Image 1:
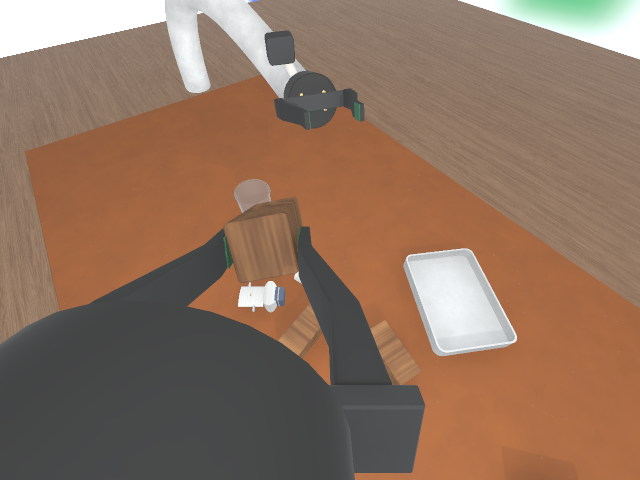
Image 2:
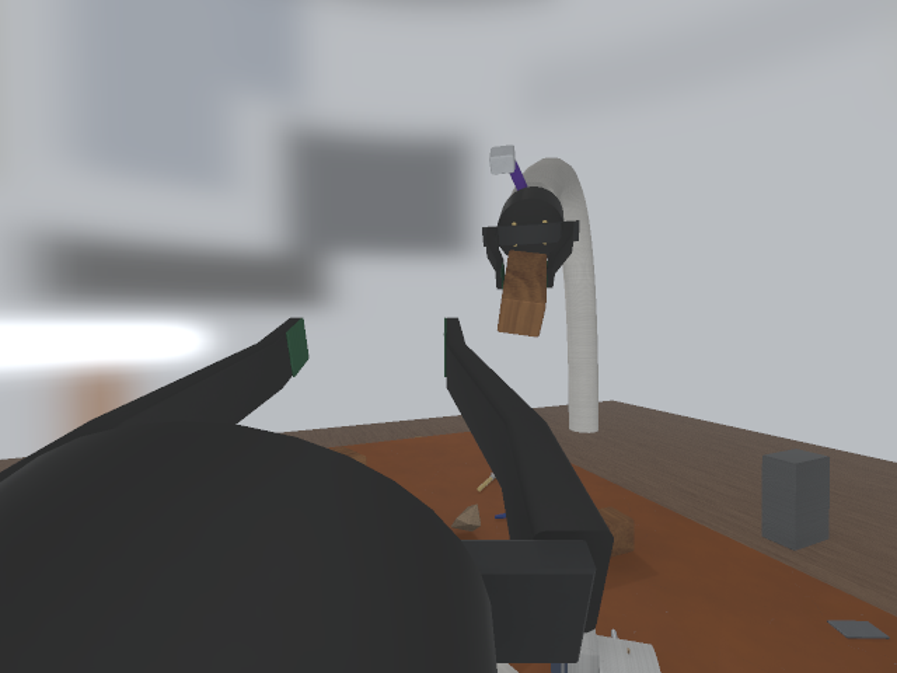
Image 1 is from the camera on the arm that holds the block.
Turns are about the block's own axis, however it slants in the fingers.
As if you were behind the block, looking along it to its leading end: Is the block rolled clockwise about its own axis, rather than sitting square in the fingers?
no
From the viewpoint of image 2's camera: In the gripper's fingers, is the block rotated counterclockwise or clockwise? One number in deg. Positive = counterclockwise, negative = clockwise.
-11
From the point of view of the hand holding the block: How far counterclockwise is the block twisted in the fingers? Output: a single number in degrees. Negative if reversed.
11
